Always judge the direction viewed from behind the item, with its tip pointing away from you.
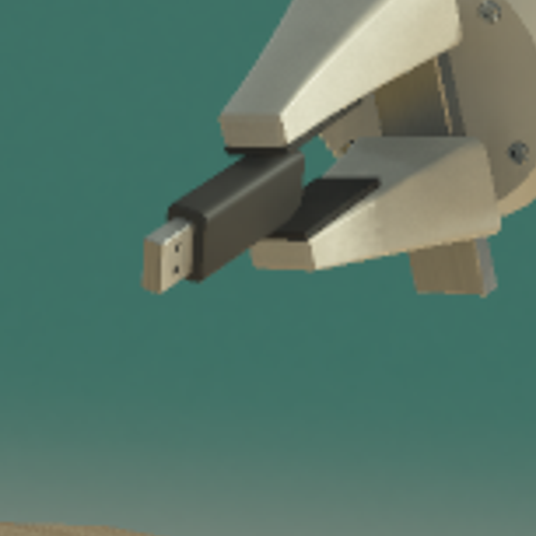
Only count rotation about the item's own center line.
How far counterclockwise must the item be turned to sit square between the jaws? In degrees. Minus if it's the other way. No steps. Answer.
-18
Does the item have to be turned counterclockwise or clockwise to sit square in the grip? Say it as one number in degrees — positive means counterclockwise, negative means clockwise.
-18
